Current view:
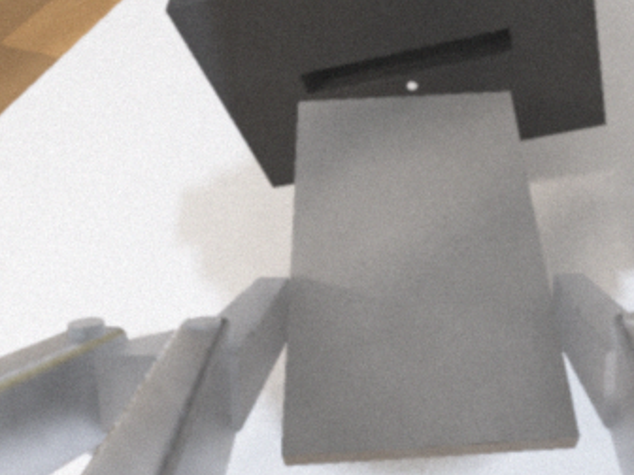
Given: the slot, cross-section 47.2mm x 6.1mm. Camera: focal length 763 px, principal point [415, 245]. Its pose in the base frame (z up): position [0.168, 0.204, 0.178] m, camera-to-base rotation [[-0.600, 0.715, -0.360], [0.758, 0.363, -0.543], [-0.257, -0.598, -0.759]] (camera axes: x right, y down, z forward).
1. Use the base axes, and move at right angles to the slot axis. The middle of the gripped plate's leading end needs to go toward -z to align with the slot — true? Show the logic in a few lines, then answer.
Move to the right ≈ 0.0 mm, along [-0.60, 0.75, -0.27]
Move further from the camera ≈ -3.6 mm, along [0.17, -0.21, -0.96]
z: 0.0 × -0.27 + -3.6 × -0.96 = 3.5 mm
Answer: No

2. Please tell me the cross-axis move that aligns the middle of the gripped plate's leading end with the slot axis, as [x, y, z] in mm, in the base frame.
[-0.6, 0.7, 3.5]

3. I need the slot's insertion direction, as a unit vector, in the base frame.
[-0.78, -0.62, 0.00]

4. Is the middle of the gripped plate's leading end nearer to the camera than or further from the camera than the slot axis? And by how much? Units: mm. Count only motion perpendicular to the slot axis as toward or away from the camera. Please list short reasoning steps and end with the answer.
Tip at [404, 103], slot at [405, 63]
Gap along the axis ≈ 8.9 mm
Pushed straight in, it lands at [405, 76]
Its miss has a component of 13.1 px further from the camera
Scale that way ≈ 3.59 px/mm
Offset = 13.1 / 3.59 = 3.6 mm
Answer: 3.6 mm further

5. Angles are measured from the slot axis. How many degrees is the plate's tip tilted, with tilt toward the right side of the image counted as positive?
-3°

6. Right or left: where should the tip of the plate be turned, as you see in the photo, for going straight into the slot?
right

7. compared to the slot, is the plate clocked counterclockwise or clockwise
clockwise
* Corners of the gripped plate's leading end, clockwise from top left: [298, 101], [509, 90], [508, 105], [301, 115]
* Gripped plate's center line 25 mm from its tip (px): [411, 189]
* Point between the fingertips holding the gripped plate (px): [421, 304]
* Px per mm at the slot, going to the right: 4.5
